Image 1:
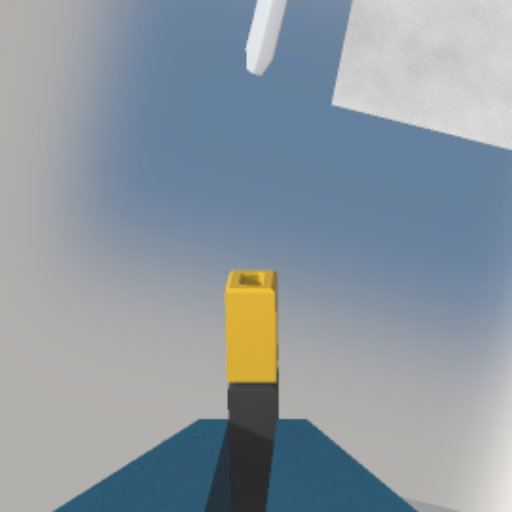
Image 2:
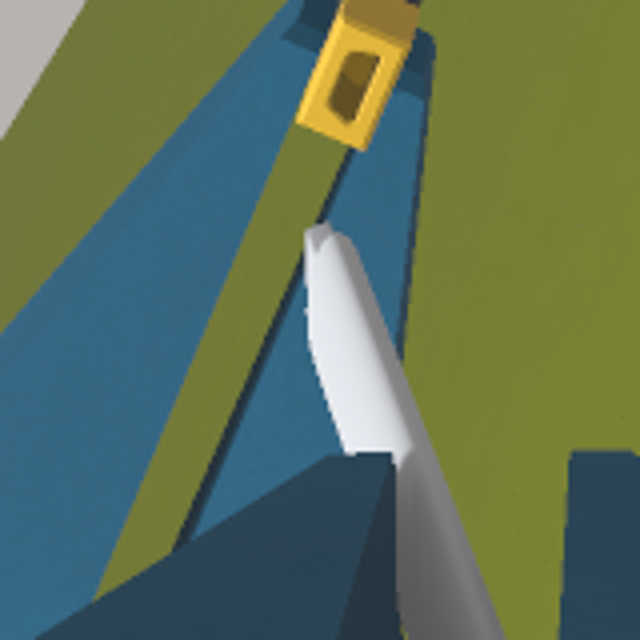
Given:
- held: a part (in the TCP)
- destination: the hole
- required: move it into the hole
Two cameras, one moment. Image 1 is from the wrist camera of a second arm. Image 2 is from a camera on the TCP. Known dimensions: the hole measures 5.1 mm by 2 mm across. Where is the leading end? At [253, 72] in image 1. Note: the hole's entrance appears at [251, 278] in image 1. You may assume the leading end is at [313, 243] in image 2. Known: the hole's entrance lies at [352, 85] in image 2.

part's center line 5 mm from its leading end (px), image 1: [267, 18]
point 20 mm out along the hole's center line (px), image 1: [247, 77]
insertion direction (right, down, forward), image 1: [-0.01, 0.93, 0.37]
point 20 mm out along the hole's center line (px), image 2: [325, 179]
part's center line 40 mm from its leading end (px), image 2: [438, 594]
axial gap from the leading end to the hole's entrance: 20.9 mm
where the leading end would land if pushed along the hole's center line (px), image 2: [342, 140]
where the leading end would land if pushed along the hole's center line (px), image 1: [257, 288]
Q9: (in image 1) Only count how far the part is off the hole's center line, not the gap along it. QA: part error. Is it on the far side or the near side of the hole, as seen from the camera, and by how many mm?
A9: Near side, 3.8 mm
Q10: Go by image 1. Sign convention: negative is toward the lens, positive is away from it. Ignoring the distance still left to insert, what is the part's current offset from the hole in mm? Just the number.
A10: -3.8
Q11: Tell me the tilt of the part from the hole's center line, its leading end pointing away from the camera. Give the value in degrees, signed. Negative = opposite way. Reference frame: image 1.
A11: 1
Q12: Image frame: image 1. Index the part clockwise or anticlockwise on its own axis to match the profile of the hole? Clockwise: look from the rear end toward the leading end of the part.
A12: clockwise
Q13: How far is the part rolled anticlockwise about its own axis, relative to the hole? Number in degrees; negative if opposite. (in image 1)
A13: 22
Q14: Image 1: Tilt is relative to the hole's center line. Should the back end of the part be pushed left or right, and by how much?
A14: Left, 15°
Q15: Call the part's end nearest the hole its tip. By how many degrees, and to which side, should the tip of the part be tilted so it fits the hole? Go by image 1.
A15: 15° to the right
